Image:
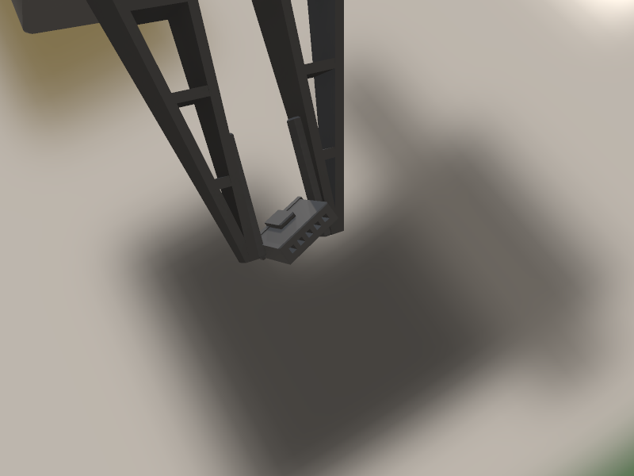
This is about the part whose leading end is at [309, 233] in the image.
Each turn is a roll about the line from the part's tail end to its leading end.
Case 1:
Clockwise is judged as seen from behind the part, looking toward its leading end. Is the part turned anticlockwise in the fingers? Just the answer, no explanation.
No
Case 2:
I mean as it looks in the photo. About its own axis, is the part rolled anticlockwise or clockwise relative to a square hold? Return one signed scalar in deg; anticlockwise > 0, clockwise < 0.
25
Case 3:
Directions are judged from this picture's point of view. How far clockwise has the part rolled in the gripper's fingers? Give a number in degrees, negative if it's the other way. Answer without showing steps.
-25
